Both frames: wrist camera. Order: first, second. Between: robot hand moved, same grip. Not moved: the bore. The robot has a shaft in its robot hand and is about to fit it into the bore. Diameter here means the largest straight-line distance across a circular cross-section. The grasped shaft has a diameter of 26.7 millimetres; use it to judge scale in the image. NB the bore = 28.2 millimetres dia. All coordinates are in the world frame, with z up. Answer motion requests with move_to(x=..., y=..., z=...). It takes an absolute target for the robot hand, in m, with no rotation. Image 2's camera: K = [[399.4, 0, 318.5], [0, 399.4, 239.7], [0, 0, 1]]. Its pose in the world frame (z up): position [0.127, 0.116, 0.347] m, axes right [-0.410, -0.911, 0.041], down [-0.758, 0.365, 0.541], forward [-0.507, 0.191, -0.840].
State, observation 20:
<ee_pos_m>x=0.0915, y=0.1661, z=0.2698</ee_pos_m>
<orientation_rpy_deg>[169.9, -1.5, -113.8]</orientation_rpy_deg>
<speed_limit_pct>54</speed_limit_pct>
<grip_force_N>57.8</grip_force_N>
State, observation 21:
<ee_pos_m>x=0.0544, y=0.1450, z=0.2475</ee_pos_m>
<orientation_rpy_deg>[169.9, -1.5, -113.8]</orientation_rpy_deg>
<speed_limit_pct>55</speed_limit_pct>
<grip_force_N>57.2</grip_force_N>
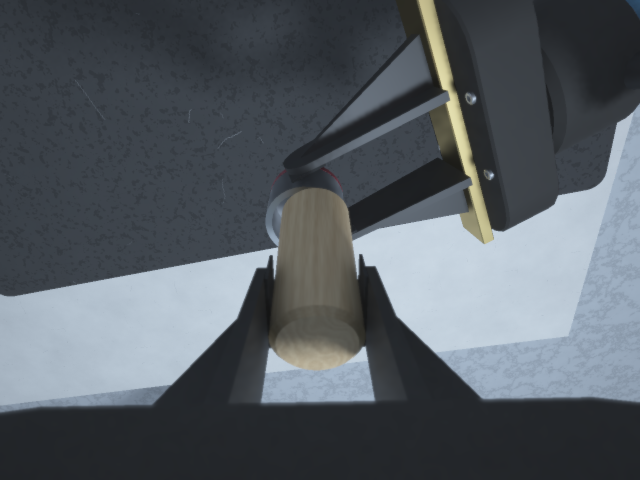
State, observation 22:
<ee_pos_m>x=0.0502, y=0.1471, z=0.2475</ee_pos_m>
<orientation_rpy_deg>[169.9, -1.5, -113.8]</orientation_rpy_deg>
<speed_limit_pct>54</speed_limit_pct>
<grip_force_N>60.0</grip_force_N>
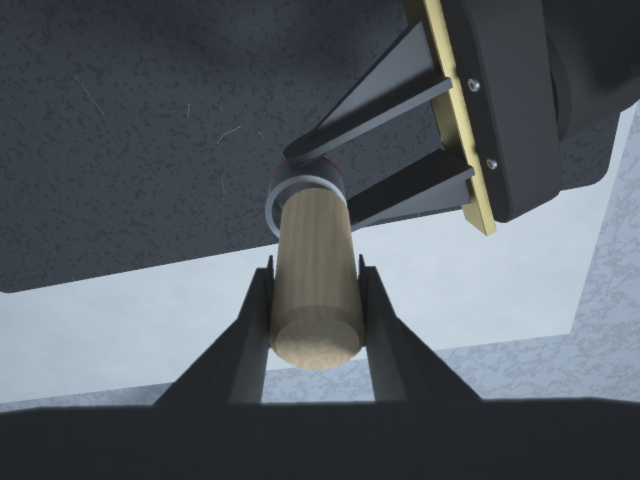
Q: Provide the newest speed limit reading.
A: 54%

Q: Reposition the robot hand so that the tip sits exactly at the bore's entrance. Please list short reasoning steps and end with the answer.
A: Now at x=0.0502, y=0.1471, z=0.2475
Move by x=0.0012, y=0.0033, z=-0.0017
x: 0.0502 + 0.0012 = 0.0514
y: 0.1471 + 0.0033 = 0.1504
z: 0.2475 - 0.0017 = 0.2458
Answer: move_to(x=0.0514, y=0.1504, z=0.2458)

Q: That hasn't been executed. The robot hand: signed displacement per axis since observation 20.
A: x=-0.0413, y=-0.0190, z=-0.0223
